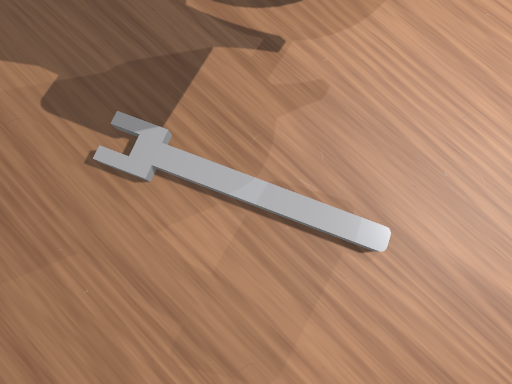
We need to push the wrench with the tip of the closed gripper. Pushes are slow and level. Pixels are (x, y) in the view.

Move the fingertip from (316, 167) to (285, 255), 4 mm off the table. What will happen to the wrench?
It slides, and turns clockwise by about 25° (seen from above).
